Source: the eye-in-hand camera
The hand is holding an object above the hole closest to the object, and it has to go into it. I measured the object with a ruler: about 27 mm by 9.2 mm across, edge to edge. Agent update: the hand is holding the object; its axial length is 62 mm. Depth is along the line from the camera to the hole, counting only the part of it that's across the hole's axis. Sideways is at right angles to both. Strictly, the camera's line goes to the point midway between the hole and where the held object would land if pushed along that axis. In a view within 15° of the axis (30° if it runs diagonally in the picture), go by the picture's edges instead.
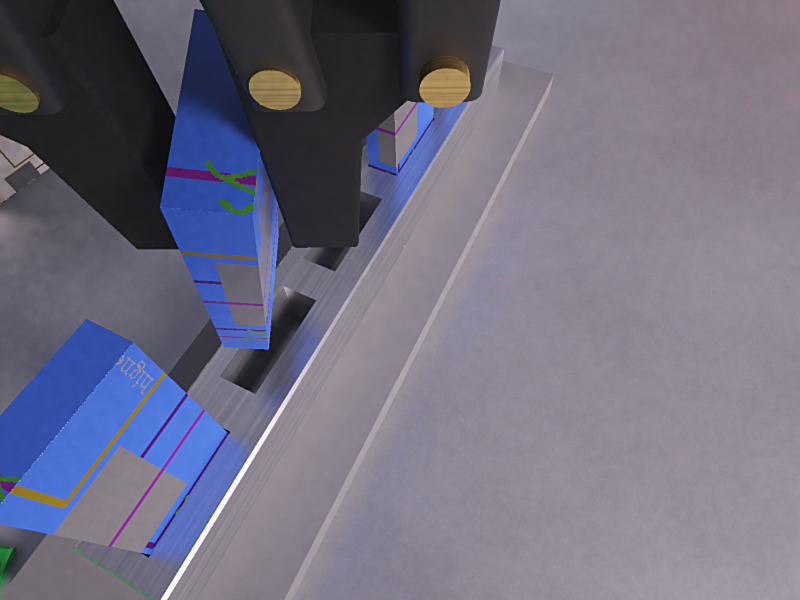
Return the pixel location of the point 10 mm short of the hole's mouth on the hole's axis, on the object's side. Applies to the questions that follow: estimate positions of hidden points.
(260, 317)
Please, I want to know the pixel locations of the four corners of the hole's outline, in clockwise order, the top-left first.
(283, 285), (316, 300), (255, 394), (219, 376)
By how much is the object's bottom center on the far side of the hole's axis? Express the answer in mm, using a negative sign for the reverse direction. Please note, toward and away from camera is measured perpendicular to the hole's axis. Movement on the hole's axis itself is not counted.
3
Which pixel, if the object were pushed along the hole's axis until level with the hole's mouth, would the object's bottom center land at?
(270, 325)
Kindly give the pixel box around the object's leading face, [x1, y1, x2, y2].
[224, 232, 278, 349]
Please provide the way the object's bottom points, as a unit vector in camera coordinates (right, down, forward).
[-0.20, 0.34, 0.92]
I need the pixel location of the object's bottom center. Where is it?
(252, 289)
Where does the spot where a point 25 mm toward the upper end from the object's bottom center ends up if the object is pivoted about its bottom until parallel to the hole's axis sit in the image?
(216, 217)
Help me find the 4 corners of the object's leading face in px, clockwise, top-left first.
(237, 232), (278, 236), (268, 349), (224, 347)
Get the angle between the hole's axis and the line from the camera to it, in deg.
30.0
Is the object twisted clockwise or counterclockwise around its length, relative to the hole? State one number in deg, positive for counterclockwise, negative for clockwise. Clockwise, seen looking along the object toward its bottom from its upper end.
27.0
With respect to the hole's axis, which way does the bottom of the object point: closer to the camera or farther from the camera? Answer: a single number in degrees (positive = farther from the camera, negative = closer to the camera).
16.2
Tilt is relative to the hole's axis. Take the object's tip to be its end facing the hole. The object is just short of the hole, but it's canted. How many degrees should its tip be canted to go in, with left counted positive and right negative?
-5.4°
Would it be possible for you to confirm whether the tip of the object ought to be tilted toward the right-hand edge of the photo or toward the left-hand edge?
It ought to be tilted toward the right-hand edge.
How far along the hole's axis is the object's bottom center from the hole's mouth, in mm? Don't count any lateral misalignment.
17 mm
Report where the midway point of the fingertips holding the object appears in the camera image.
(251, 214)
